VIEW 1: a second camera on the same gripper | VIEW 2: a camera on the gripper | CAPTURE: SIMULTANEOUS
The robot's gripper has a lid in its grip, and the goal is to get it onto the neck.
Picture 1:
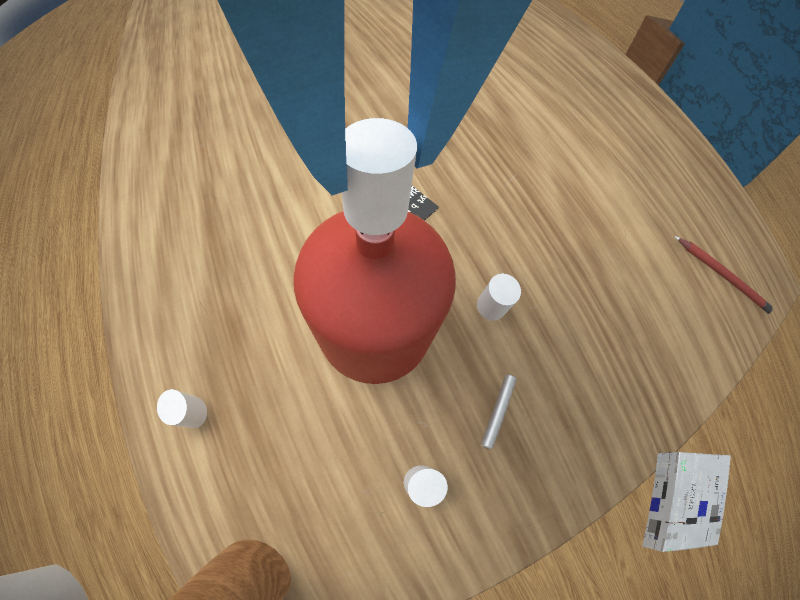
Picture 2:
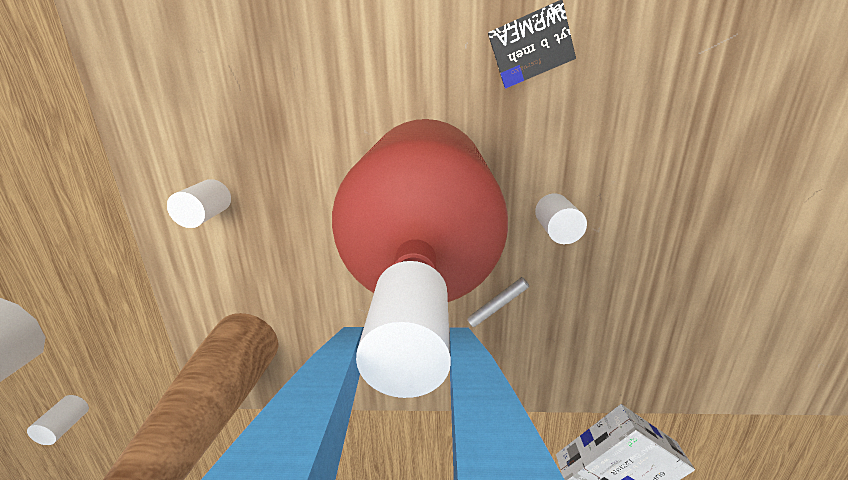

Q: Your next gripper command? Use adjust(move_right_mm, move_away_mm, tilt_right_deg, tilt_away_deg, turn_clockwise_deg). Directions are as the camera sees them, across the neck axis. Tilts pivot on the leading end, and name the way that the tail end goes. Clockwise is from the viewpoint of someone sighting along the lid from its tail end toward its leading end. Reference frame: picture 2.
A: adjust(0.0, -0.2, 0, 0, 0)
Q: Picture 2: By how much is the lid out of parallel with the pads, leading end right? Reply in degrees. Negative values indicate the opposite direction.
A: -0.2
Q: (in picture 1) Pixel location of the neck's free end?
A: (375, 226)
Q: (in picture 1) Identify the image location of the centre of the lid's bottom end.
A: (375, 208)
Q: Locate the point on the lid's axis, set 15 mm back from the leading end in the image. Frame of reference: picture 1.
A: (376, 171)
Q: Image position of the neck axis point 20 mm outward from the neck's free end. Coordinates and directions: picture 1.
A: (375, 182)
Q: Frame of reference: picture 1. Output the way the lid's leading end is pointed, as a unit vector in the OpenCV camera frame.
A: [-0.05, 0.36, 0.93]
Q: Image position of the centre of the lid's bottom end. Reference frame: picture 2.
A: (411, 292)
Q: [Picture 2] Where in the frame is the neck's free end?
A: (413, 273)
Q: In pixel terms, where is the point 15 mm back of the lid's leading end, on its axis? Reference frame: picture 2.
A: (407, 330)
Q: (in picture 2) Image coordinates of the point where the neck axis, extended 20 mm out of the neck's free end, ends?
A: (408, 317)
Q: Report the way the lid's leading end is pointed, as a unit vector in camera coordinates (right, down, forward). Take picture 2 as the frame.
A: [0.03, -0.39, 0.92]
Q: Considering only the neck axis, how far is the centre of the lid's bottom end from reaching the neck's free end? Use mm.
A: 9.2 mm
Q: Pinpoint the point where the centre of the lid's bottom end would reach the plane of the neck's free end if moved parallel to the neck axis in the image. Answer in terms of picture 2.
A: (413, 274)
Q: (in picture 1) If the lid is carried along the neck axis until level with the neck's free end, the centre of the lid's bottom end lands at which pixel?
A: (375, 226)
